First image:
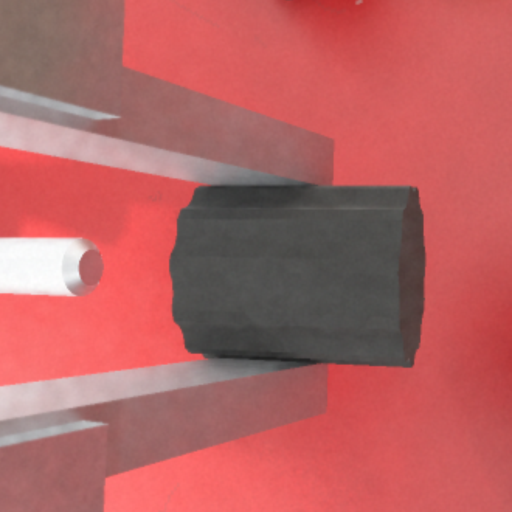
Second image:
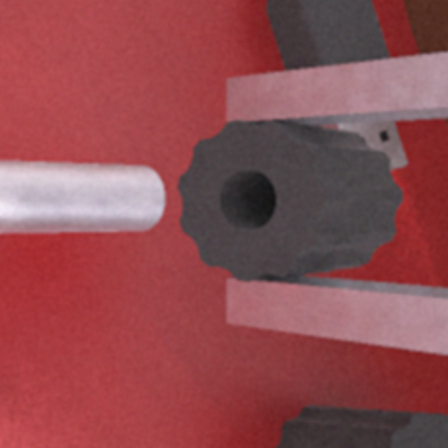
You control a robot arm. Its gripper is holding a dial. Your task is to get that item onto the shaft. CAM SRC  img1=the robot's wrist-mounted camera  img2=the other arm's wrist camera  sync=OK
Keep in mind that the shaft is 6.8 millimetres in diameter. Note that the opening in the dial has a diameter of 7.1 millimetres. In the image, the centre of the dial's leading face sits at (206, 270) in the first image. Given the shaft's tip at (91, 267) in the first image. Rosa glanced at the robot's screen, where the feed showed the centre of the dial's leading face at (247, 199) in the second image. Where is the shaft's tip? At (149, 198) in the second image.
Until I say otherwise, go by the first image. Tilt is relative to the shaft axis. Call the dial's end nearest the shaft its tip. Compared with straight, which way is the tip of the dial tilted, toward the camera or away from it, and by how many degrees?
Toward the camera, 11.0°

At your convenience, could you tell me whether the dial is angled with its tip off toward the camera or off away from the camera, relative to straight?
Toward
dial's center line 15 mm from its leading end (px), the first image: (341, 273)
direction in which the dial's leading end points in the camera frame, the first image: [-0.98, -0.01, 0.22]
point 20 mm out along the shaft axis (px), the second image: (269, 199)
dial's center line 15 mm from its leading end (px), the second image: (304, 199)
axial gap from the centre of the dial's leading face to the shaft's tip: 16.0 mm
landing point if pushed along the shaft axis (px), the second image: (149, 198)
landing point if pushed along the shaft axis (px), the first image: (90, 268)
